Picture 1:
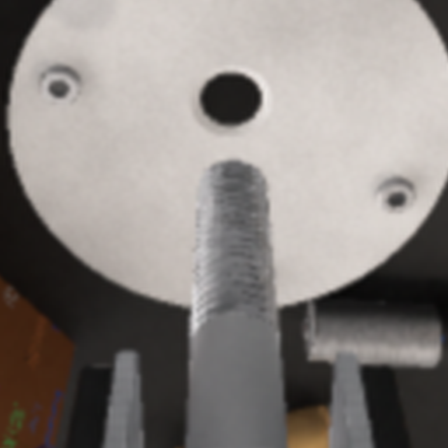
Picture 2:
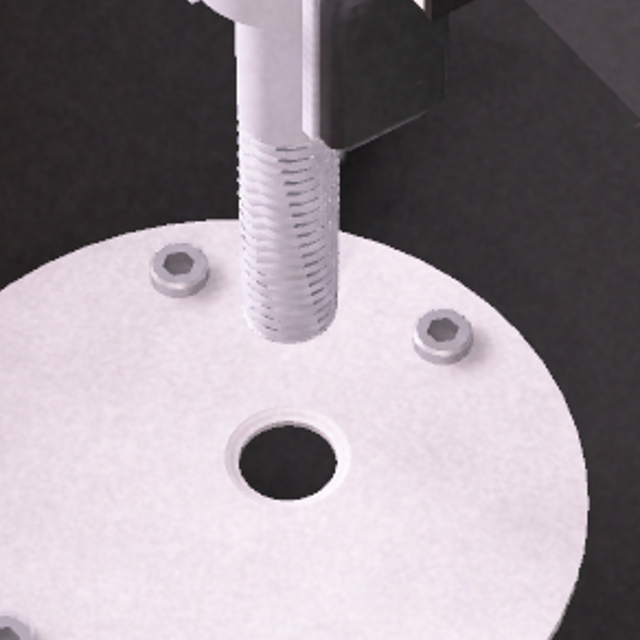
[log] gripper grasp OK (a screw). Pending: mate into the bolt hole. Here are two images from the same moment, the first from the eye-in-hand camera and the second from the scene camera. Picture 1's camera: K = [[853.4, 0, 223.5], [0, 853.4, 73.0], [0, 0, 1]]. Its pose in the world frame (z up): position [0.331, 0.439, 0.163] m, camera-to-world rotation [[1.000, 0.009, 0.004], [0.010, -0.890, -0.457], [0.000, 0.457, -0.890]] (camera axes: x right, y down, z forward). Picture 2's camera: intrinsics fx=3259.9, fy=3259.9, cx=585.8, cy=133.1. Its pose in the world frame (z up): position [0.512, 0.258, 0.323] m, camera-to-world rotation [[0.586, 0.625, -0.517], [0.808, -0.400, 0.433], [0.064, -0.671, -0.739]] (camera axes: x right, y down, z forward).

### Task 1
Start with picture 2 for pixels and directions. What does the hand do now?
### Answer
It's lined up and straight, so push it straight in.
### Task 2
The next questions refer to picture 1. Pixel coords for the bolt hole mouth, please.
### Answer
[231, 102]
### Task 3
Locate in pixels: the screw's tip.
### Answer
[232, 187]
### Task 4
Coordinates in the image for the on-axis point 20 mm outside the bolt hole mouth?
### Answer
[232, 169]
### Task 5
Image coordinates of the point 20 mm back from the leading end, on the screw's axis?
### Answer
[234, 283]
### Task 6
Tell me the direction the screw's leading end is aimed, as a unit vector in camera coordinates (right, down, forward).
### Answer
[0.00, -0.46, 0.89]
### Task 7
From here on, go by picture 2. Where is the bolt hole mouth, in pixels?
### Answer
[288, 456]
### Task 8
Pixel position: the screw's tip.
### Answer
[289, 308]
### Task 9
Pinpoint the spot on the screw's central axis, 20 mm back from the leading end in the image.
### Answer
[288, 179]
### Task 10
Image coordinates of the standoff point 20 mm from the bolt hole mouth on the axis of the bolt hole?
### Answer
[287, 340]
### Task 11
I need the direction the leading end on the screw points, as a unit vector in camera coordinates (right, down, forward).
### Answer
[-0.06, 0.67, 0.74]
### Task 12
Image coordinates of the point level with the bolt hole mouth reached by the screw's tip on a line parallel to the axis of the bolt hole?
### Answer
[290, 455]
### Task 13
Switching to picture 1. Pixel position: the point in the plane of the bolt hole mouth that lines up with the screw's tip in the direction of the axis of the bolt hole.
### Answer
[231, 100]
